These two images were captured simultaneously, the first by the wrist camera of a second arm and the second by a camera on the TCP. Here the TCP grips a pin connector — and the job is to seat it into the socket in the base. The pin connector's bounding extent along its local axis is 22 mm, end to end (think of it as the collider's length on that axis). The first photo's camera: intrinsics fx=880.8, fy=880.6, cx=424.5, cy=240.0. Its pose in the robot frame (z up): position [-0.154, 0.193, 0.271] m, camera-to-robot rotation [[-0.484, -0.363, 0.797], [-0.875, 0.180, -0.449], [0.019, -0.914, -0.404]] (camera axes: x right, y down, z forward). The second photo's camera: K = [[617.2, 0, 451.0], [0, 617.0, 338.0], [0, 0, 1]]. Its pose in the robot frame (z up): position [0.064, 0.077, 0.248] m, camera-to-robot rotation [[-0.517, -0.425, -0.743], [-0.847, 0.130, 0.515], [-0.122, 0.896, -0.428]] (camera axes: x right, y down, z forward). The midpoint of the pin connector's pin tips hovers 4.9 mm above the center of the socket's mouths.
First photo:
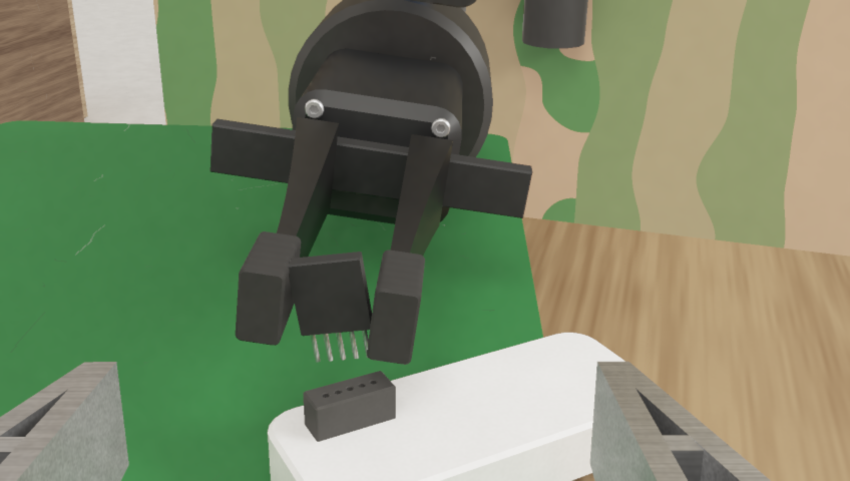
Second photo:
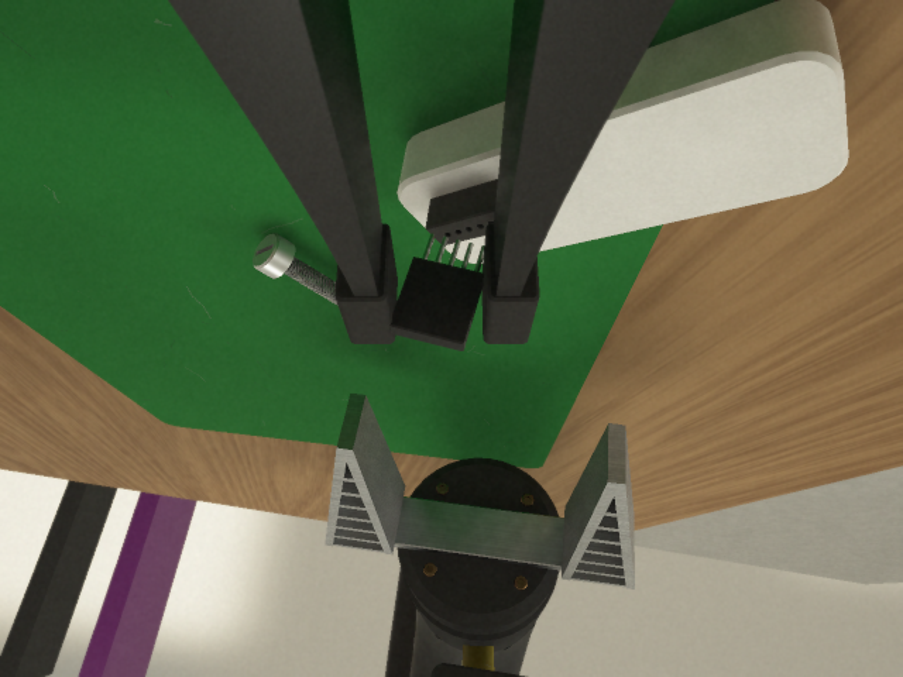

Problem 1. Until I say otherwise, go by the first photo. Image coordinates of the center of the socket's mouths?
(349, 388)

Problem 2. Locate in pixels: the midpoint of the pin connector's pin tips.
(343, 358)

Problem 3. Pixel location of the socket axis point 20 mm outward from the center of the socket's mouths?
(348, 297)

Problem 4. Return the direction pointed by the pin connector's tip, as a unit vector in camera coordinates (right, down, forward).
[0.13, 0.91, 0.39]

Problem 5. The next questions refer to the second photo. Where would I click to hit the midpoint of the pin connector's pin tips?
(458, 241)

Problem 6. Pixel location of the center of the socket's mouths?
(468, 229)

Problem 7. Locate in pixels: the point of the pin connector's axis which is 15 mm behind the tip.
(436, 306)

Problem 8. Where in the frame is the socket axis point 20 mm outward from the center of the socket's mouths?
(457, 317)

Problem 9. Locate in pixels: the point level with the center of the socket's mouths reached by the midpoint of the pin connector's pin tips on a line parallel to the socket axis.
(461, 220)

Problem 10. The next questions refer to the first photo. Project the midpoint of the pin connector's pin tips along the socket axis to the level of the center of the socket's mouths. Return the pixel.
(343, 380)

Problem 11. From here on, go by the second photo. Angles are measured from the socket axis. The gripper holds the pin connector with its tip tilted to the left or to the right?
The tip is tilted to the right.

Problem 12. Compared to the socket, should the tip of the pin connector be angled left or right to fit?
Left.

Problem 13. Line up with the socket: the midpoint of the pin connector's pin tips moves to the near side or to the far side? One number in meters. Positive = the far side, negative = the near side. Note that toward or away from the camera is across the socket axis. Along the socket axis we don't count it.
+0.0027

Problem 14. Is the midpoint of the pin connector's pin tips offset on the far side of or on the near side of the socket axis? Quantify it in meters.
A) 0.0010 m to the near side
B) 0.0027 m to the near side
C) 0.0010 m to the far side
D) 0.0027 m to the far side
B

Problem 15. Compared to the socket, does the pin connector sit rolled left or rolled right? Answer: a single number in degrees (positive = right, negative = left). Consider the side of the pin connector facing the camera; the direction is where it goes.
+31

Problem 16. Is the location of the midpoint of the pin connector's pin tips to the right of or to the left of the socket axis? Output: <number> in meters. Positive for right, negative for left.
-0.0017

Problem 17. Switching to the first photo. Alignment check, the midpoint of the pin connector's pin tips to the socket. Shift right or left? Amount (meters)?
right, 0.0012 m

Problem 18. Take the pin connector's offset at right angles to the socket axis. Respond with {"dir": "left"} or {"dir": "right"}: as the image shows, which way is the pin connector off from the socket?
{"dir": "left"}
